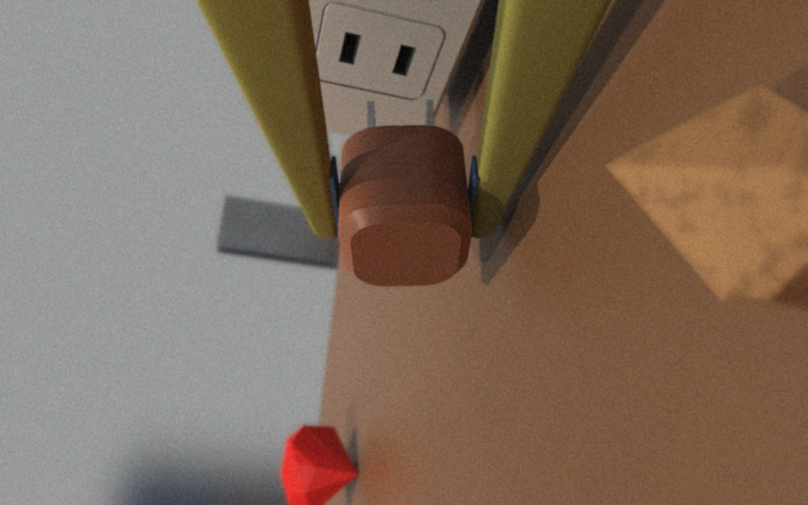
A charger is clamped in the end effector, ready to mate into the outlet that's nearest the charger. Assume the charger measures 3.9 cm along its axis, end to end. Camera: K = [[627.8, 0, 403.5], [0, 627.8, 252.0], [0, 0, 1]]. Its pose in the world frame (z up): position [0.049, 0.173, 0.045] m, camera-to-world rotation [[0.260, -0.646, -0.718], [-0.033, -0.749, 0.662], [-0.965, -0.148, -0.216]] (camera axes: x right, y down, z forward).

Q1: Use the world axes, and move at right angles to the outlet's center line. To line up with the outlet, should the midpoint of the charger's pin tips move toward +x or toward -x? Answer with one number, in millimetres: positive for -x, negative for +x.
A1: -1.9
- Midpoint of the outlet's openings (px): (377, 54)
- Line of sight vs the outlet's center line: 38 degrees
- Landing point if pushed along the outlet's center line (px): (400, 66)
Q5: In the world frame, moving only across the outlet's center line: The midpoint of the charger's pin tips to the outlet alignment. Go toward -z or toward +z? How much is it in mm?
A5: +z, 6.0 mm
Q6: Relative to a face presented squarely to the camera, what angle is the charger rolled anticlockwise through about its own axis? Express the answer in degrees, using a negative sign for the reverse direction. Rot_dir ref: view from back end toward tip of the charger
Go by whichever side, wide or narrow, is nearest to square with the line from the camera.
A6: -1
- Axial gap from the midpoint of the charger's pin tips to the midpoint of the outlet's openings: 14.5 mm
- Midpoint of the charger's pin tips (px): (400, 110)
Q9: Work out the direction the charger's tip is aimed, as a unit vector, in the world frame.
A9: [0.14, 0.99, 0.03]
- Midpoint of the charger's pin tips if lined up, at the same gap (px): (375, 98)
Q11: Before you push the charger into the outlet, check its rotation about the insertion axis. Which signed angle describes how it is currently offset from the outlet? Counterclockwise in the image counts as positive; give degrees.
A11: +15°
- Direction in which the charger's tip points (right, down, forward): [-0.03, -0.84, 0.55]
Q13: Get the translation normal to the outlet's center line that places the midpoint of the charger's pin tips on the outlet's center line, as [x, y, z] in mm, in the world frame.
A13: [1.9, -0.2, 6.0]
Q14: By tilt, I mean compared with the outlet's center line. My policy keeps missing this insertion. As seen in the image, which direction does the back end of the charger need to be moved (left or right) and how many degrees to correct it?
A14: Left, 2 degrees
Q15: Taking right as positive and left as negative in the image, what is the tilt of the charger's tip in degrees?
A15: -2°
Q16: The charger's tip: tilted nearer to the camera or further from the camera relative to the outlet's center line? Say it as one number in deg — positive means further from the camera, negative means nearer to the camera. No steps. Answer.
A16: -1
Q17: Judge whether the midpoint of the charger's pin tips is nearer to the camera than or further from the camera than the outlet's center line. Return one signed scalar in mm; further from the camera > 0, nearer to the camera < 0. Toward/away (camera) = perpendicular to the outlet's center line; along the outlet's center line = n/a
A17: 3.2
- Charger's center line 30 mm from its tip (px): (404, 220)
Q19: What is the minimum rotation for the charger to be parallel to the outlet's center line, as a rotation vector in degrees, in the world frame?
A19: [-2, 0, 1]
